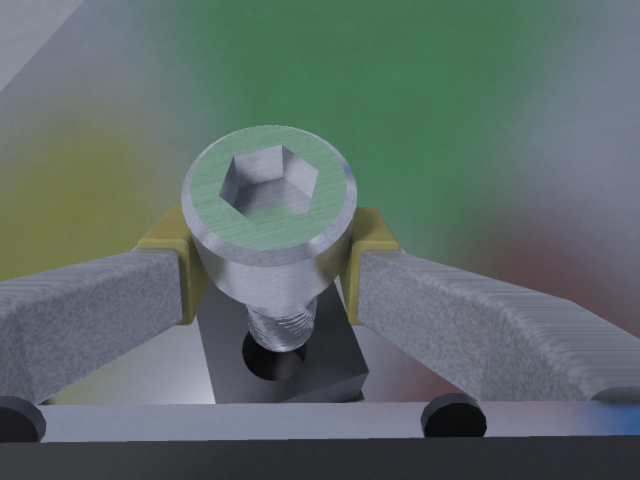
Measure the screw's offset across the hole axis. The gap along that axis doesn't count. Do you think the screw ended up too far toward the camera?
No
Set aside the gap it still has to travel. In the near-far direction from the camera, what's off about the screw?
It's too far from the camera.
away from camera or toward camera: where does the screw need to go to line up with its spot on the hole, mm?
toward camera, 1.3 mm
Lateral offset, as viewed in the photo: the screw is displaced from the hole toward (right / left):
Right
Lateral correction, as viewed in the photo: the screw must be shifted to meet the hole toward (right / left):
Left
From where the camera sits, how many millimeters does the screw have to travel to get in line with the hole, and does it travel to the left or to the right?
3.4 mm, to the left
